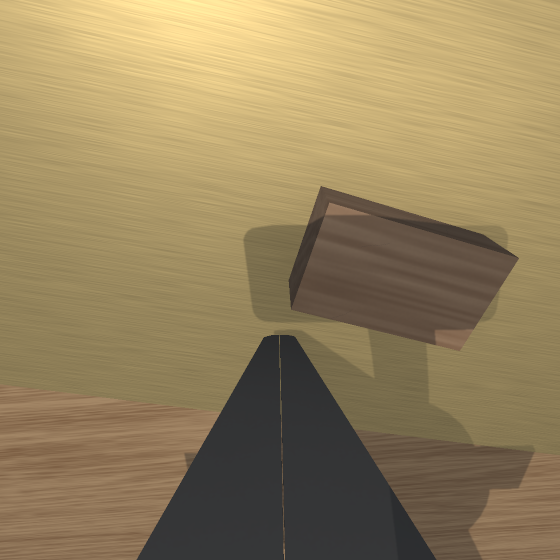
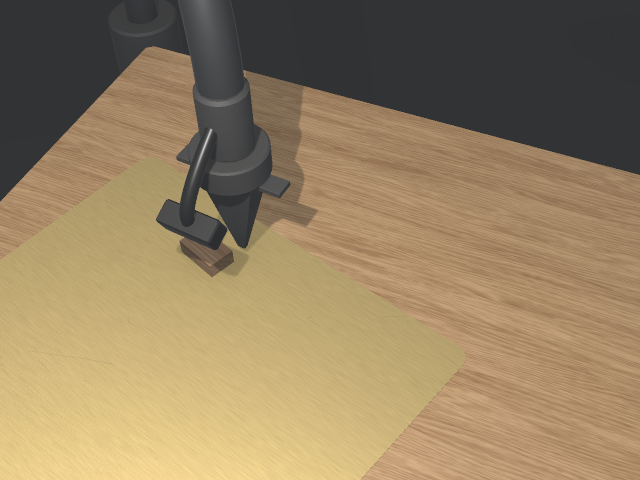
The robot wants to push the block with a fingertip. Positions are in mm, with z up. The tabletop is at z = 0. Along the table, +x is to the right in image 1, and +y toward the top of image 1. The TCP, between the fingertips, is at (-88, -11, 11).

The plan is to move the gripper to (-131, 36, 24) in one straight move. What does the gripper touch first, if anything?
Nothing

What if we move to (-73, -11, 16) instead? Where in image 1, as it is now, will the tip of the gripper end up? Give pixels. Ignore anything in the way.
(335, 350)

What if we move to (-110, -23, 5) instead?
(212, 360)
